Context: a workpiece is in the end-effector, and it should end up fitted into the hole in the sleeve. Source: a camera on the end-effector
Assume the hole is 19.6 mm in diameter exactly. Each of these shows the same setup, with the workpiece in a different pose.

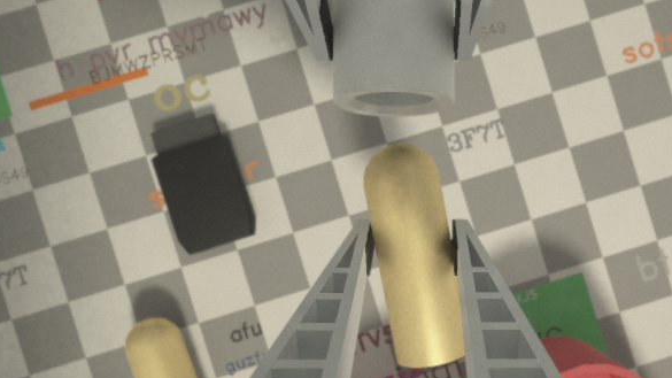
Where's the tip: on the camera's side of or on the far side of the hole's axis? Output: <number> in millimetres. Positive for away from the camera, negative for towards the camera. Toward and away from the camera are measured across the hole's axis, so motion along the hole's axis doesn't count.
2.2

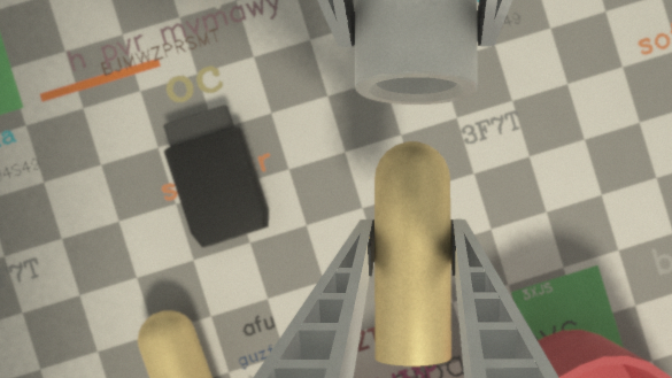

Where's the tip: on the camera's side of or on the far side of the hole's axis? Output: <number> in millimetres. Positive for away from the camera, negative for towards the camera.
6.1

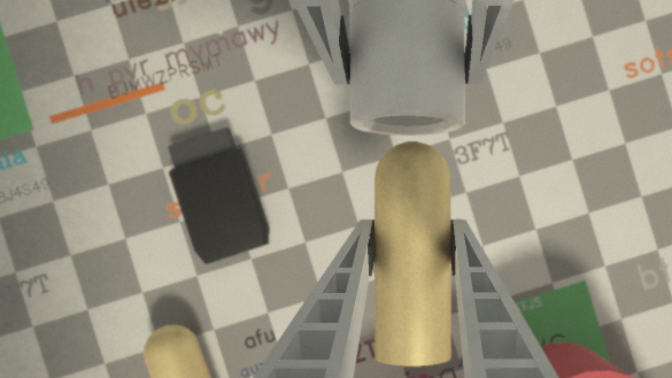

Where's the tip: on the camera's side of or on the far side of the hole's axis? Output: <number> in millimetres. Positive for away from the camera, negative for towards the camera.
-2.9

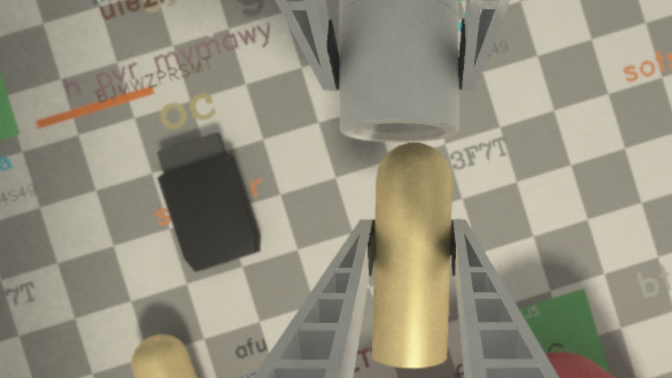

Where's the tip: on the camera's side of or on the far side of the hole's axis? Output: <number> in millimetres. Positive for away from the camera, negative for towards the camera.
-0.1

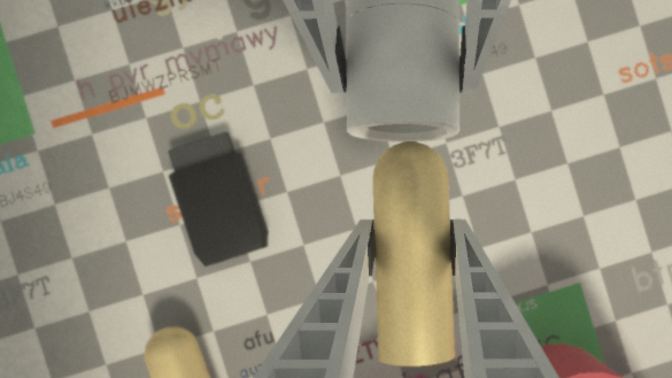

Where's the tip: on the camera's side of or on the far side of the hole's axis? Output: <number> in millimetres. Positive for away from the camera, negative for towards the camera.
-5.8

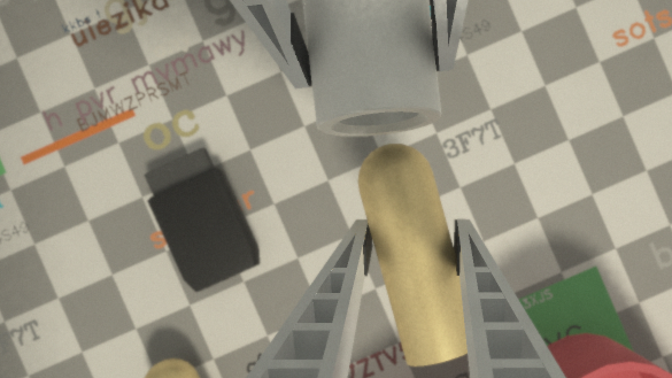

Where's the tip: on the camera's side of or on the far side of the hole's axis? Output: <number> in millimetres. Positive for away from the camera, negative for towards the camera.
8.5

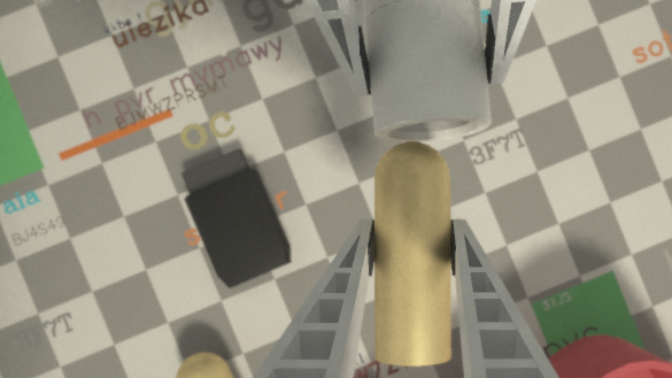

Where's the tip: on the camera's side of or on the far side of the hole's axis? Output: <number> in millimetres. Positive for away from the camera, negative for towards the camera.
-0.5

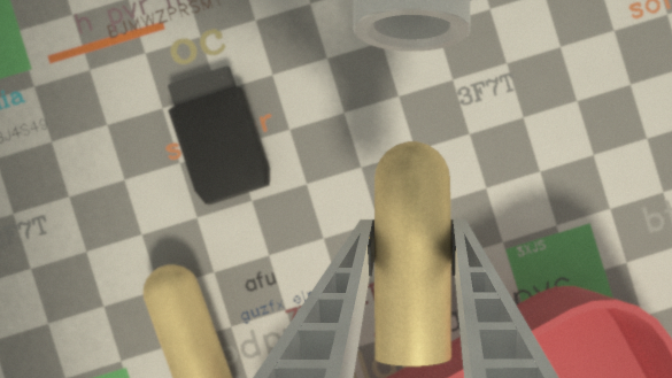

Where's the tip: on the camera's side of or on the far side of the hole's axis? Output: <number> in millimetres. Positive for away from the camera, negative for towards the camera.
0.0
